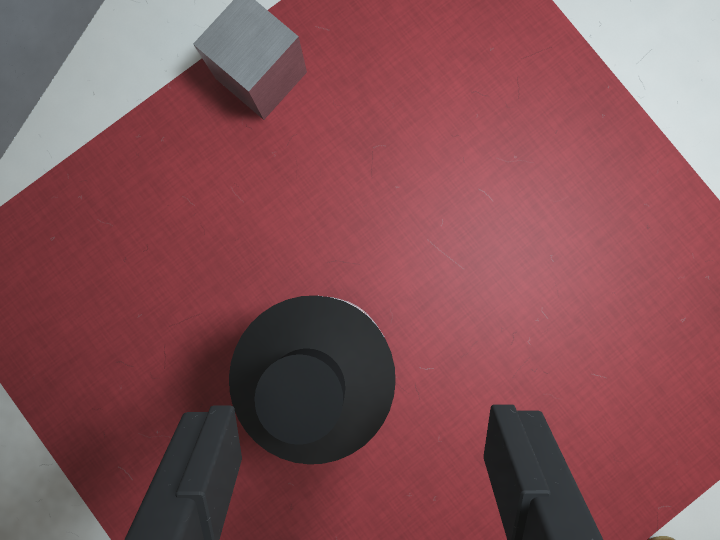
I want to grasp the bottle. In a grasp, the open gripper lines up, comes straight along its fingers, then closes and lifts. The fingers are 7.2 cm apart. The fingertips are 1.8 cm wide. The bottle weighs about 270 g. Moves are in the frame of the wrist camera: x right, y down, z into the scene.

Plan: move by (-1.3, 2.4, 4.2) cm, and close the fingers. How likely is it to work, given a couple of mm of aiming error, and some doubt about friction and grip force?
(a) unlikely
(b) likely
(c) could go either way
a

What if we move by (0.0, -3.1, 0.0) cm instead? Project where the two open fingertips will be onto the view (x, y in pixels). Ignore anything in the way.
(238, 325) and (486, 324)

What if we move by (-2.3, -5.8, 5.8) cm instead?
(218, 244) and (393, 243)

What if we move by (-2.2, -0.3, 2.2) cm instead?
(190, 401) and (405, 400)
